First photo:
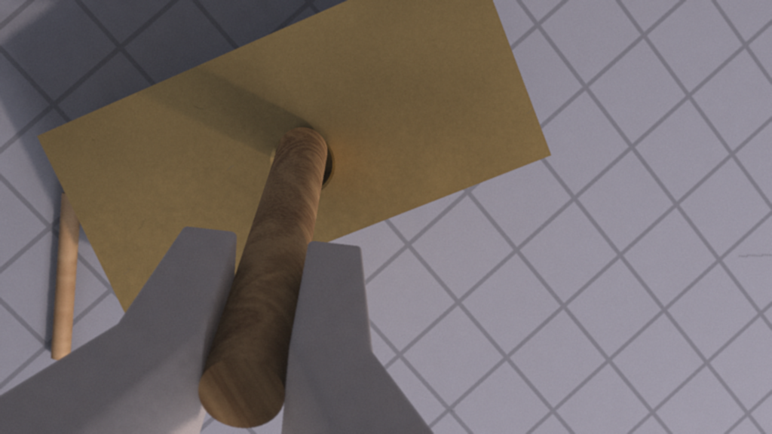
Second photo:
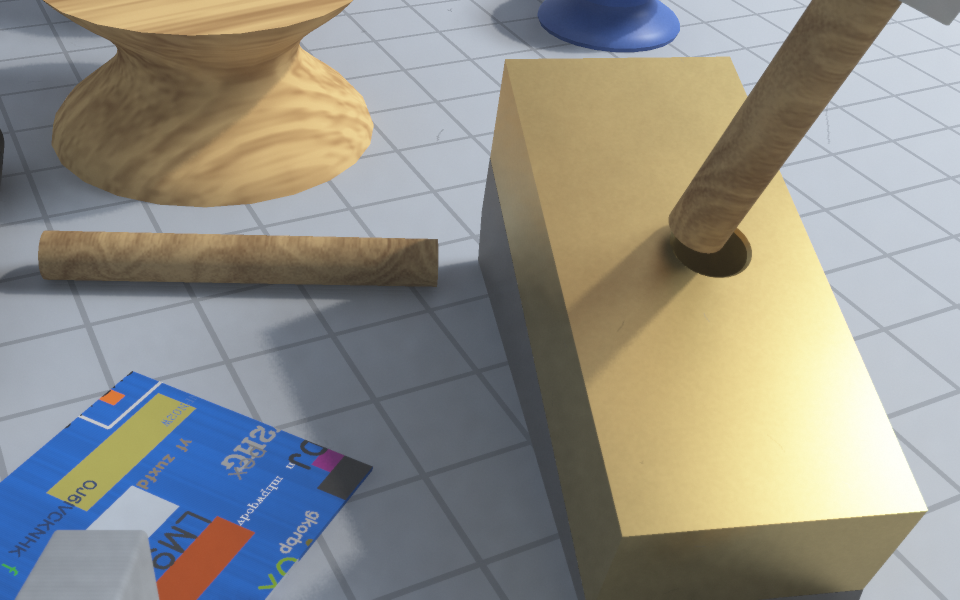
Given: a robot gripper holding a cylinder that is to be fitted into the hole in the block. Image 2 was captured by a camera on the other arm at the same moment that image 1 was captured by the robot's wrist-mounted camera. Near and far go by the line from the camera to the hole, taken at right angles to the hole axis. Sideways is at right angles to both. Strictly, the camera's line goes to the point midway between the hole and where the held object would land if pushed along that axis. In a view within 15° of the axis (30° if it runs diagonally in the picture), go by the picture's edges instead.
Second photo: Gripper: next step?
Tilt the cylinder's back end 12 degrees left and 6 degrees towards the camera, pivoting on its tip. Move the cylinder 3.3 mm right. Then guide it straight in.
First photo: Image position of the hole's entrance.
(302, 163)
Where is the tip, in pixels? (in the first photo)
(302, 150)
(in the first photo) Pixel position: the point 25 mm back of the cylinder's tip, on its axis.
(291, 197)
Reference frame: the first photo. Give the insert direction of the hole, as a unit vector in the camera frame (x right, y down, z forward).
[0.07, -0.22, 0.97]
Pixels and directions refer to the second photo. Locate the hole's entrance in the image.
(710, 246)
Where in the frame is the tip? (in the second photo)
(696, 229)
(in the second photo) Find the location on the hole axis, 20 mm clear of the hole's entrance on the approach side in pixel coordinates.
(743, 162)
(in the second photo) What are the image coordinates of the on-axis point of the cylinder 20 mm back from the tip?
(754, 146)
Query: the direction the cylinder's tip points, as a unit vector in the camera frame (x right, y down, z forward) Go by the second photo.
[-0.32, 0.61, 0.72]
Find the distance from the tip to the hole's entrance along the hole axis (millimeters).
2.5
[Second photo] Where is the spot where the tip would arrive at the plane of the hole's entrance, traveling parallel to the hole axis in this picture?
(693, 239)
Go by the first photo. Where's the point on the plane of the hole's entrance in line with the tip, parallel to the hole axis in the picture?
(304, 148)
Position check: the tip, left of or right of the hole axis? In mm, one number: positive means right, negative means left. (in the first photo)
0.5
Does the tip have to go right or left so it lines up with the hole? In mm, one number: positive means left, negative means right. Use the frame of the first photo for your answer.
0.5
